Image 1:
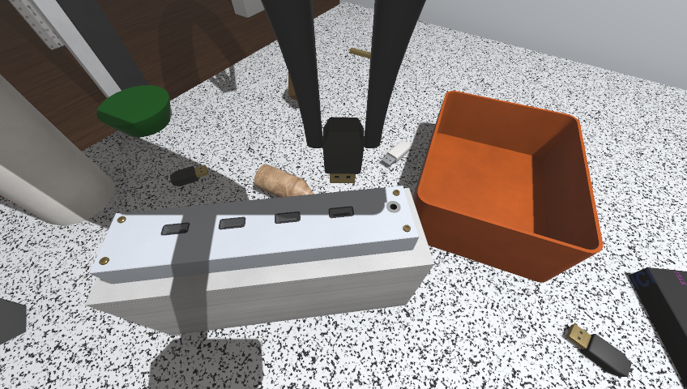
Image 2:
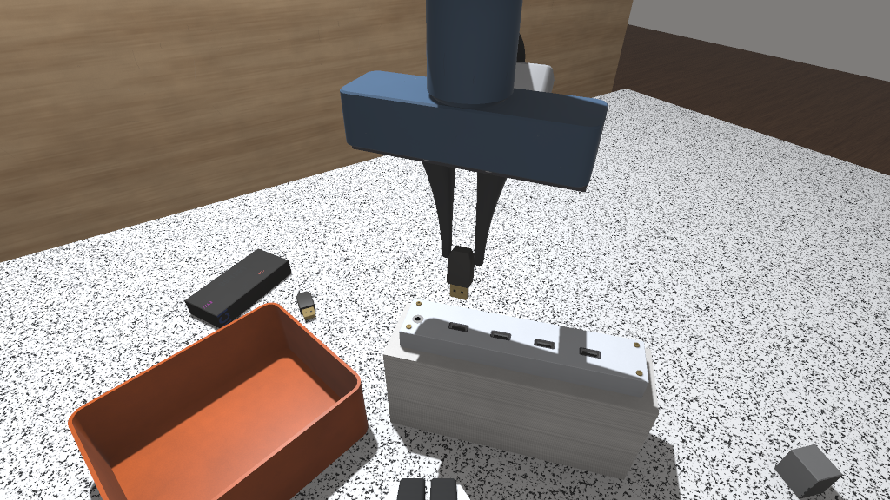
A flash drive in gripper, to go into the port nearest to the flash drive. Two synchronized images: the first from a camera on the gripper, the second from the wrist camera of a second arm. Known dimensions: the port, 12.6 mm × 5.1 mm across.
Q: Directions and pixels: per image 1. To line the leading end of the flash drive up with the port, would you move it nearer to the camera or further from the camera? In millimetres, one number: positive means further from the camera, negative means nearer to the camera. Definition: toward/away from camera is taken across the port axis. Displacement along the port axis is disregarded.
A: 0.1

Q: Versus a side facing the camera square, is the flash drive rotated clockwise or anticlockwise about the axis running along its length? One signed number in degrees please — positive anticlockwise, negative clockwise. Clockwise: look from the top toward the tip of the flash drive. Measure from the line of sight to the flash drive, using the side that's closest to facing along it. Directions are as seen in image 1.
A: 1

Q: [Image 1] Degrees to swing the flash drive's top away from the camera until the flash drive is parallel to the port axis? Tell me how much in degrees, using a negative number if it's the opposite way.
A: 7

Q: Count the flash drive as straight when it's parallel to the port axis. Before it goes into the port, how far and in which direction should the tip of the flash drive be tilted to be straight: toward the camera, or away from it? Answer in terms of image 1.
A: 7° toward the camera

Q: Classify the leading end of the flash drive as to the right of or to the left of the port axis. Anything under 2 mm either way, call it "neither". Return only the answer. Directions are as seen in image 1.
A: neither
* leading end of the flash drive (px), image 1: (342, 179)
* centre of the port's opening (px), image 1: (341, 212)
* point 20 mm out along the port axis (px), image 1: (340, 190)
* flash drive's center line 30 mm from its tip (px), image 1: (343, 137)
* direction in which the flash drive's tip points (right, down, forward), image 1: [-0.02, 0.49, 0.87]
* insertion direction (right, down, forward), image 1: [0.00, 0.59, 0.81]
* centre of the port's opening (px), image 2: (458, 327)
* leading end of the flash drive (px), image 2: (458, 296)
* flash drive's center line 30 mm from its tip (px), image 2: (461, 258)
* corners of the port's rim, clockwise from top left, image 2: (450, 322), (468, 326), (466, 331), (449, 327)
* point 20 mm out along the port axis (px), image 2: (459, 306)
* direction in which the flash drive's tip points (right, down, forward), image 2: [-0.03, 0.85, 0.52]
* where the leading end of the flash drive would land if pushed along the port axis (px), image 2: (457, 326)
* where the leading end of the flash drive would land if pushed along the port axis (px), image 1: (342, 212)

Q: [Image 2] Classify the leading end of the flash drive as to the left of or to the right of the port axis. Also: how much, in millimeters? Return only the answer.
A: left, 0.7 mm
